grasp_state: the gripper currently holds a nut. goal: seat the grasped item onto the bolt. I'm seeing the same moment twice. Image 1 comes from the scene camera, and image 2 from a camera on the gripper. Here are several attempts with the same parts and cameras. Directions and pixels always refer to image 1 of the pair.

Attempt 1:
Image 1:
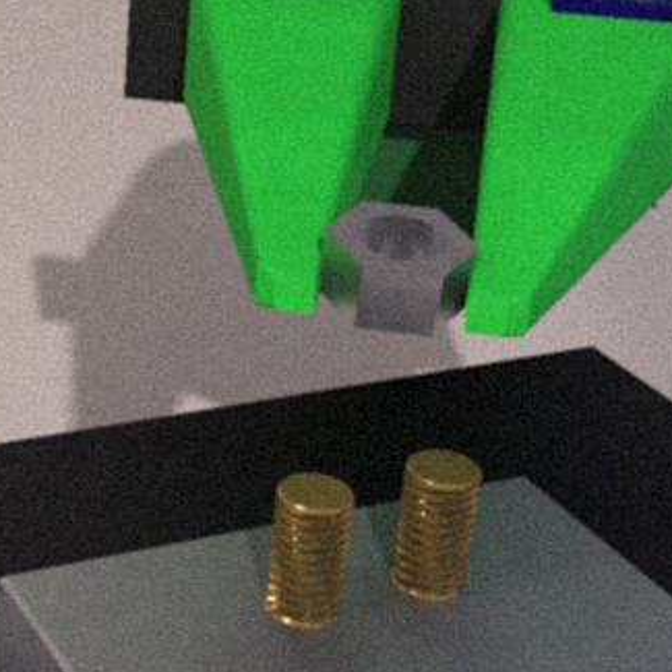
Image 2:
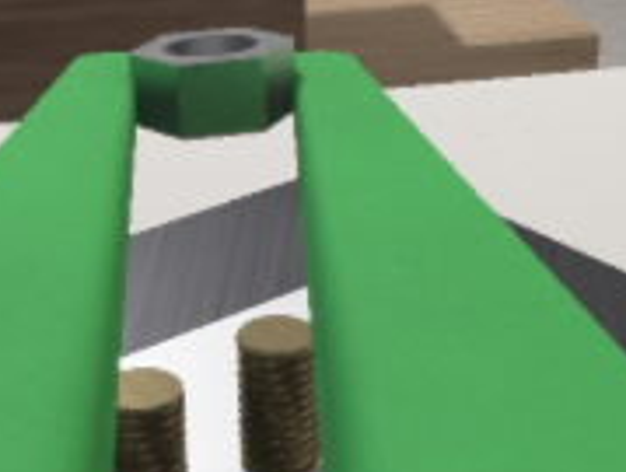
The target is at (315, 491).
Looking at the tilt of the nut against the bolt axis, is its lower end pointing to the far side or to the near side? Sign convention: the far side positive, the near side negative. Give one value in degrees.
7

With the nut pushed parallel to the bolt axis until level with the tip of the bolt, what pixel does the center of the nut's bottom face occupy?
(365, 495)

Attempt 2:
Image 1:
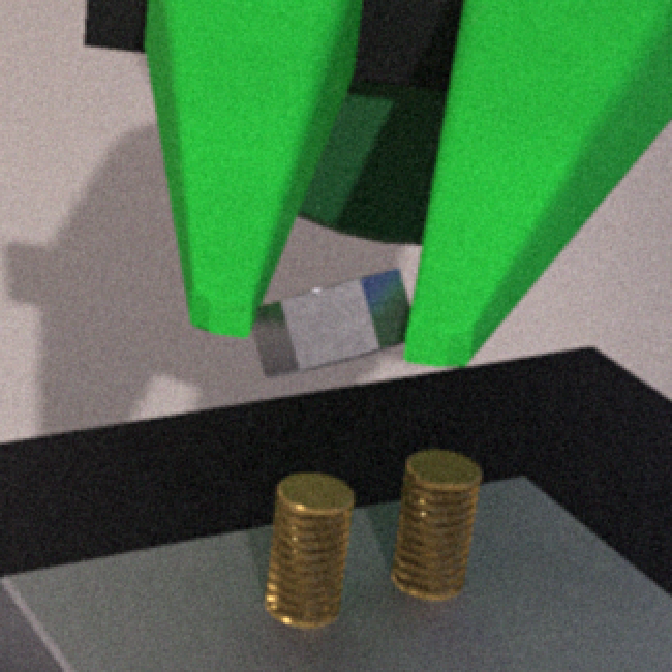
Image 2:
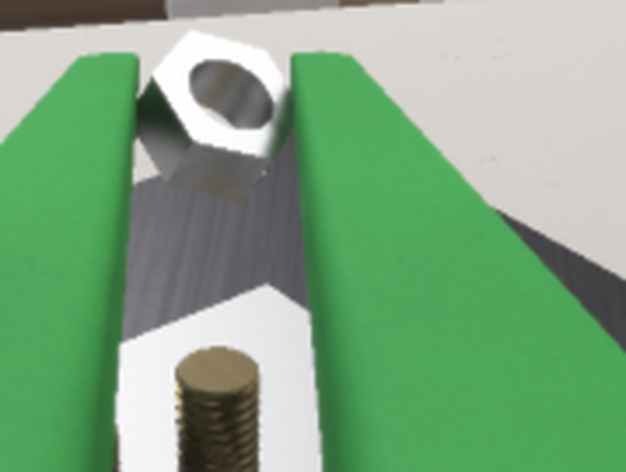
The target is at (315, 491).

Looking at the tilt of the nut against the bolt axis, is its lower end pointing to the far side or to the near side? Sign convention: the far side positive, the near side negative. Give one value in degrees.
-23

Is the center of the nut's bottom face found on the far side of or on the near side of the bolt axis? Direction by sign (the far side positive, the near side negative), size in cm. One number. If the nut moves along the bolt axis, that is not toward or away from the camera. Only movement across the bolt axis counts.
-0.82

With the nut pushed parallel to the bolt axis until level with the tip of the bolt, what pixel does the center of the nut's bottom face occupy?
(320, 534)

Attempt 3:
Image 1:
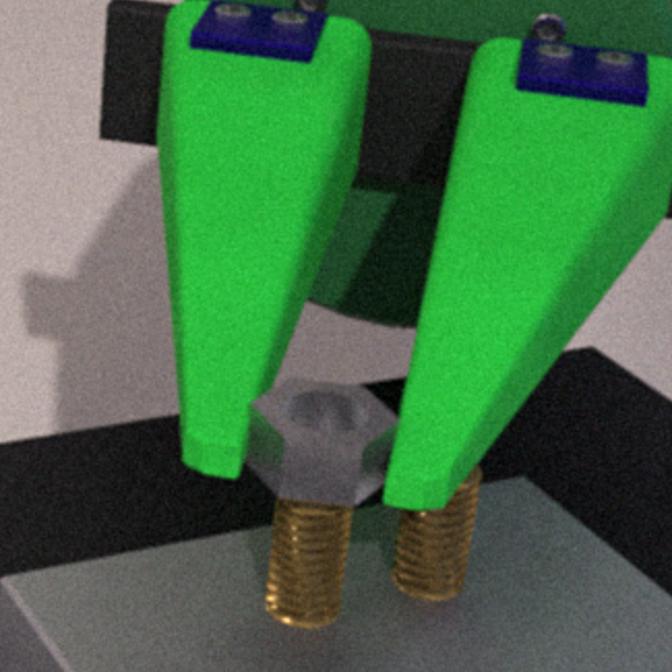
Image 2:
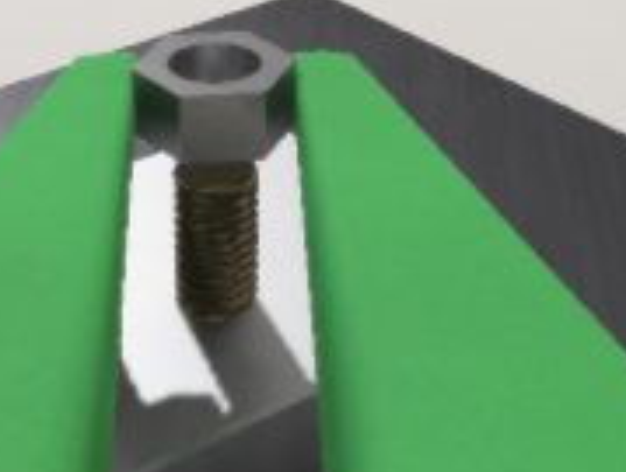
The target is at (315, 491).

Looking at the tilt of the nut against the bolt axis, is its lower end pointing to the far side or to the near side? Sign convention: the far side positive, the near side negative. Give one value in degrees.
0

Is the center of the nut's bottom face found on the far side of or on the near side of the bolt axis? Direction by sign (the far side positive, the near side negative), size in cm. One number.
-0.13

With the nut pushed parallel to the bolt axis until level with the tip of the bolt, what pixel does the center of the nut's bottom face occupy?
(314, 497)
